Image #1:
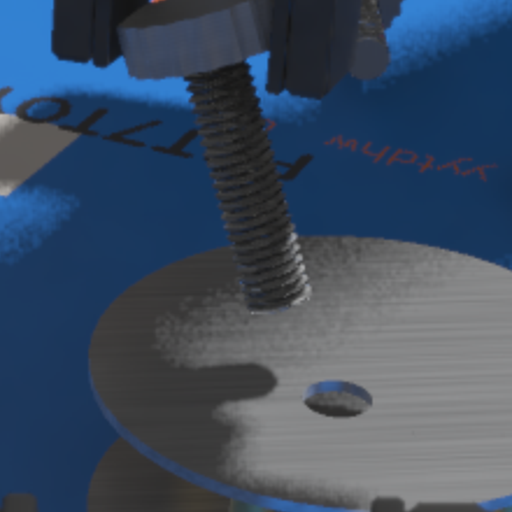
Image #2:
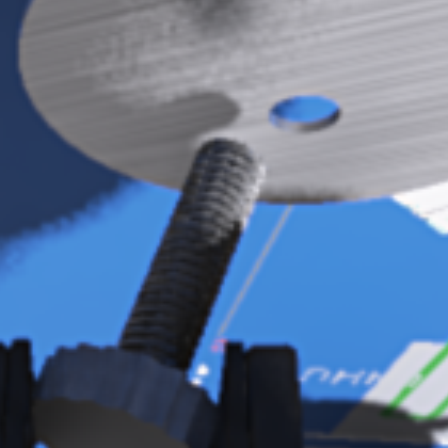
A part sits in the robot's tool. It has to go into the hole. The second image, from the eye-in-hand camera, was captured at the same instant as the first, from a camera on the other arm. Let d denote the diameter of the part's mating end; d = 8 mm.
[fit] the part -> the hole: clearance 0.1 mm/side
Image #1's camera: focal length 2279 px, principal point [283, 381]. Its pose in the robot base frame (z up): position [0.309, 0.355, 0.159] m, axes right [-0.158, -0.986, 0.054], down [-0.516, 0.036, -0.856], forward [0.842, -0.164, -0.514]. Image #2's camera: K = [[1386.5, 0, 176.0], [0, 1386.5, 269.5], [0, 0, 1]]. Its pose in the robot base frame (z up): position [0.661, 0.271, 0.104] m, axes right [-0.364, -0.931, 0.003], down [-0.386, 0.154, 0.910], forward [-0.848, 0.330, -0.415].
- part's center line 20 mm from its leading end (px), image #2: [171, 311]
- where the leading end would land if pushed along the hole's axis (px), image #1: [275, 366]
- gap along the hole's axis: 9 mm
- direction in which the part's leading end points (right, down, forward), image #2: [0.33, -0.80, 0.50]
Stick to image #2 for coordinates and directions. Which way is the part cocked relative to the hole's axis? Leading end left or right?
right
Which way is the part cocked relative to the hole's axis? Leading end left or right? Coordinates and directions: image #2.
right
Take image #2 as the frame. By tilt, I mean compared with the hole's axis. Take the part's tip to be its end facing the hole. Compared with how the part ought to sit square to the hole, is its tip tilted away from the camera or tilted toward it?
Away from the camera
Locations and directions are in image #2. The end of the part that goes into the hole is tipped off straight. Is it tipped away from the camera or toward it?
away
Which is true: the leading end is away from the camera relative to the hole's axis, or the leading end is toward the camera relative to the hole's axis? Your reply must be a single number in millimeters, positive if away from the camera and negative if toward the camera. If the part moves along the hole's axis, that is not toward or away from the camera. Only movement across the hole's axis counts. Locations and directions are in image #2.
-6
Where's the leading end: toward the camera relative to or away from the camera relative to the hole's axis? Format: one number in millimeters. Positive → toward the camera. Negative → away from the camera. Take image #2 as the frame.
6
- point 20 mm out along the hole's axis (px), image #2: [312, 275]
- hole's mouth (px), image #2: [304, 114]
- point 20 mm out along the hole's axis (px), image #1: [349, 245]
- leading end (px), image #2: [233, 159]
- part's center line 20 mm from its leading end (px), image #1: [235, 138]
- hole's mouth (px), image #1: [337, 398]
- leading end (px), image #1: [279, 301]
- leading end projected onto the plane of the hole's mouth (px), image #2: [231, 90]
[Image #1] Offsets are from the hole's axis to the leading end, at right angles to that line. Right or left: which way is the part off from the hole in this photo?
It's off to the left.
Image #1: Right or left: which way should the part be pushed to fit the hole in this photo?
It should be pushed to the right.
